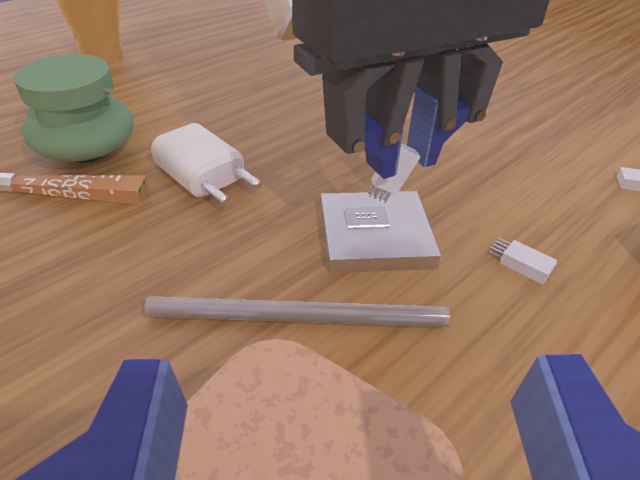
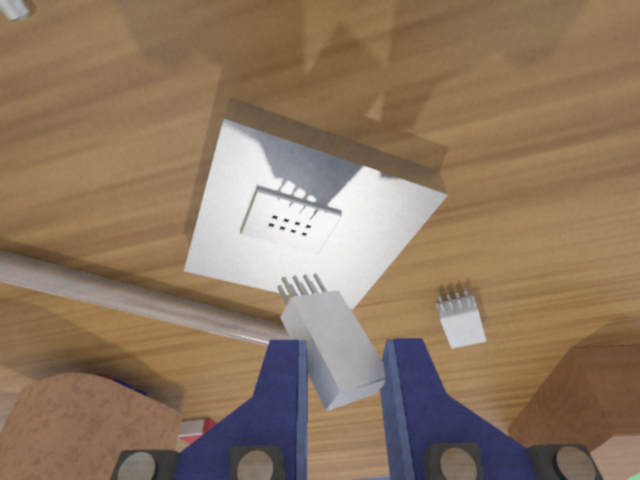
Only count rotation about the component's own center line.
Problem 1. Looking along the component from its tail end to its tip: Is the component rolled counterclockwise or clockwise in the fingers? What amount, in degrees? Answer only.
25° clockwise
